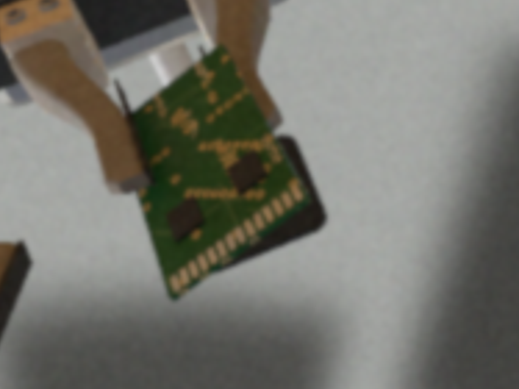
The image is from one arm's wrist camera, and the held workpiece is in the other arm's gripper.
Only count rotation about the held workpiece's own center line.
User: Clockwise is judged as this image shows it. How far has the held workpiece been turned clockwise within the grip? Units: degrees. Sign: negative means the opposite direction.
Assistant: -18
